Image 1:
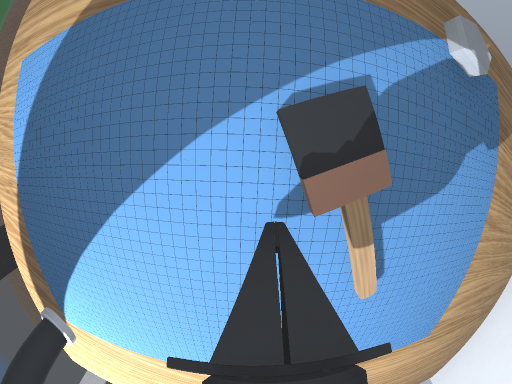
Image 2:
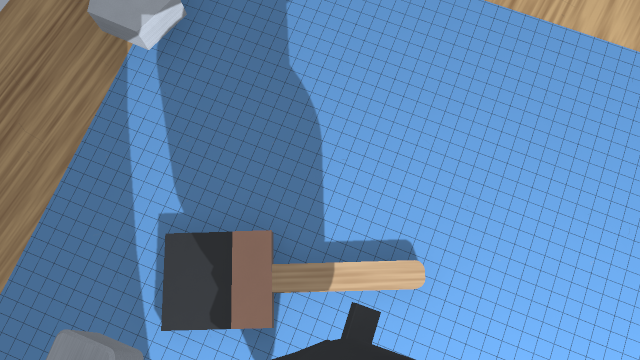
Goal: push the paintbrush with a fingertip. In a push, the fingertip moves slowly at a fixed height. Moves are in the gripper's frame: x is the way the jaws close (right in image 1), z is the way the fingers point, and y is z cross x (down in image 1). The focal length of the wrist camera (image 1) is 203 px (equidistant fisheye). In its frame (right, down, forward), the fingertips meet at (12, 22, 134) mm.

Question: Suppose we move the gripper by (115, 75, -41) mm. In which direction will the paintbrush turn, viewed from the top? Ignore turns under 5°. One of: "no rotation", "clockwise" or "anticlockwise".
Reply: anticlockwise

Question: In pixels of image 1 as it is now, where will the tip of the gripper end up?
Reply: (385, 296)

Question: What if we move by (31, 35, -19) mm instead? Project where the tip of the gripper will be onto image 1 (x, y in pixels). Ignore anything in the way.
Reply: (312, 270)

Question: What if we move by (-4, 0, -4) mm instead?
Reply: (268, 230)

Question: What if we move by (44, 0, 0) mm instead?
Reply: (336, 222)
